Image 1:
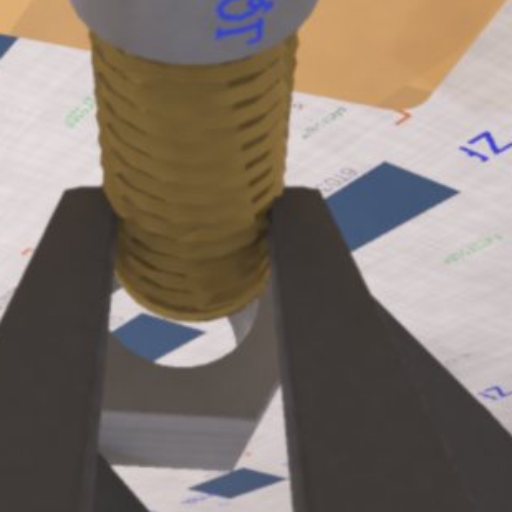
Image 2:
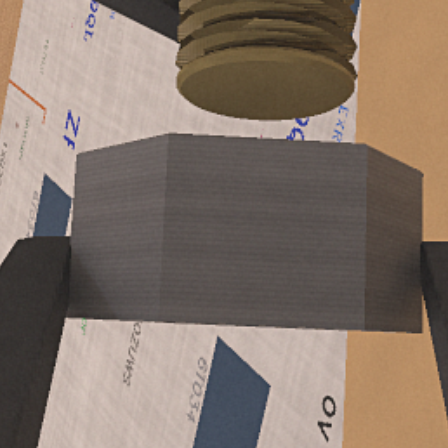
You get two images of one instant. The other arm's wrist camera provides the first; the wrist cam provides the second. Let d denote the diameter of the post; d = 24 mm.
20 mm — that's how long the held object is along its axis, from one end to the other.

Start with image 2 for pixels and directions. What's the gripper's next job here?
Tilt the held object's rear end 9 deg to the near side, pivoting on its leading end. Move the held object 1.5 mm right and 1.7 mm to the near side. Then slide it straight on.
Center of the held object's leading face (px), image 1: (178,287)
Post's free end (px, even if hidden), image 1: (193,252)
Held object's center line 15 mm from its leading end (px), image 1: (166,332)
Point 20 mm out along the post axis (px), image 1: (193,325)
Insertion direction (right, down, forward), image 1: [0.00, -0.71, -0.70]
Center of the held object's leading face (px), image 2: (251,162)
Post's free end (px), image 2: (265,92)
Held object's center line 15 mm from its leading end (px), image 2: (247,281)
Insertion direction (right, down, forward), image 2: [0.03, -0.93, 0.37]
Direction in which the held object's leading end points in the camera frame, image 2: [0.04, -0.97, 0.22]
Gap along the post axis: 8.8 mm
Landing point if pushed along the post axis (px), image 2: (253,97)
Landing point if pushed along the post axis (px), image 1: (177,254)
